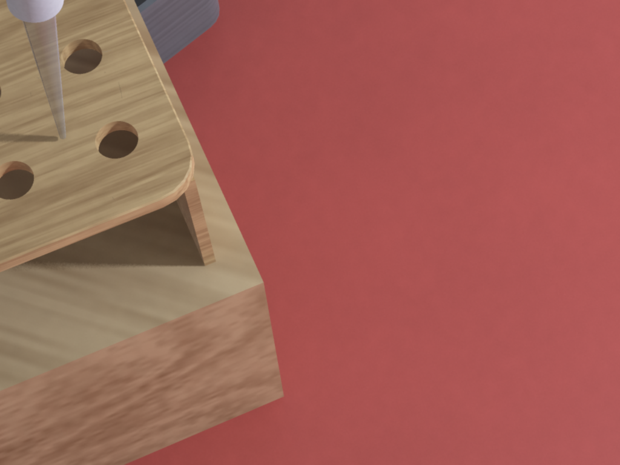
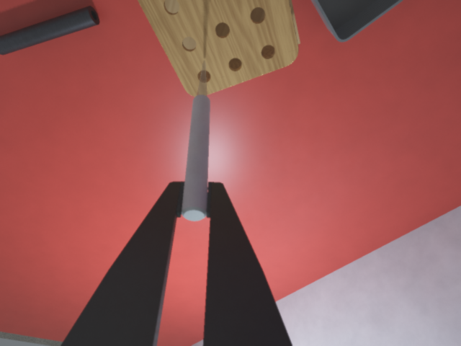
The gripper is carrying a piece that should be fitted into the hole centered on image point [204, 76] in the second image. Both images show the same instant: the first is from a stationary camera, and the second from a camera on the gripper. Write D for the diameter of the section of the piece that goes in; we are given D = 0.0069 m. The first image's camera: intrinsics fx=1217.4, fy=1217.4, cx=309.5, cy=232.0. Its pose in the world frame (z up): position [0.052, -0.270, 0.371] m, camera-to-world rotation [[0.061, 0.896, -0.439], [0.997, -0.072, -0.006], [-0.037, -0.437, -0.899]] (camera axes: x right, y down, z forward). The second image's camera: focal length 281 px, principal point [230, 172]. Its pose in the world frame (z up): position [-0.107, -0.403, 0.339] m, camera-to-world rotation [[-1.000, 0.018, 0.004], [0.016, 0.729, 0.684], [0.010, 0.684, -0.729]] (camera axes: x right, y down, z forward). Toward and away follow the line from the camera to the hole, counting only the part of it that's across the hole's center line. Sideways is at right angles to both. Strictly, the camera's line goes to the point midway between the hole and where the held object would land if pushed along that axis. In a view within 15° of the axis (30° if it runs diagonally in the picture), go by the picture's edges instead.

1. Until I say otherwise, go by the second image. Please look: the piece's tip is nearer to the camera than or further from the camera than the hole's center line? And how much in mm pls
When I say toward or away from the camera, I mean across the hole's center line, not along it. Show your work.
The second image: tip at [204, 61], hole at [204, 76]
The first image: tip at [62, 136], hole at [116, 139]
Let g be the gap along the axis, d the offset away from the second image's camera, and s the offset to the right in the second image
s ≈ -1.4 mm
In the second image it looks -10.3 mm out along the axis: 0.42 g + 0.91 d + 0.01 s = -10.3
In the first image it looks 4.5 mm out along the axis: 0.53 g - 0.42 d + 0.74 s = 4.5
Solving: g = 1.1 mm, d = -11.8 mm
=> 11.8 mm nearer
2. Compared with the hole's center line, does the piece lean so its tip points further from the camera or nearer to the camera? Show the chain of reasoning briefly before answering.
Tip at [204, 61]
50 mm back along its center line: [201, 103]
If it were straight, that would be at [199, 95]
The difference has a component of 8.2 px further from the camera
At about 1.54 px/mm, that's 8.2 / 1.54 = 5.3 mm
Its rear end leans asin(5.3 / 50) = 6° that way, so its tip points nearer to the camera
=> nearer
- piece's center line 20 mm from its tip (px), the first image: [52, 85]
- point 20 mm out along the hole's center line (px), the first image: [99, 91]
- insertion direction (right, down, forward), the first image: [0.04, 0.44, 0.90]
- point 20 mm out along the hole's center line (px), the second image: [202, 89]
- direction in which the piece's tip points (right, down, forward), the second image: [-0.03, -0.76, 0.65]
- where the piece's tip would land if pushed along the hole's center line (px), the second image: [204, 60]
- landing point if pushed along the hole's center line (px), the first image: [64, 139]
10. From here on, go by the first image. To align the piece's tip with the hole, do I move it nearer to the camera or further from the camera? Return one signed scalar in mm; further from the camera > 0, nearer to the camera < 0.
-5.0
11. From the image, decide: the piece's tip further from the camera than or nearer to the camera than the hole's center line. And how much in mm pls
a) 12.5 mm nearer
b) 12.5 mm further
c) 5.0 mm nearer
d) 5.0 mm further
d
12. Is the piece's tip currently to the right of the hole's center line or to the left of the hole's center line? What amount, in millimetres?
10.8 mm left
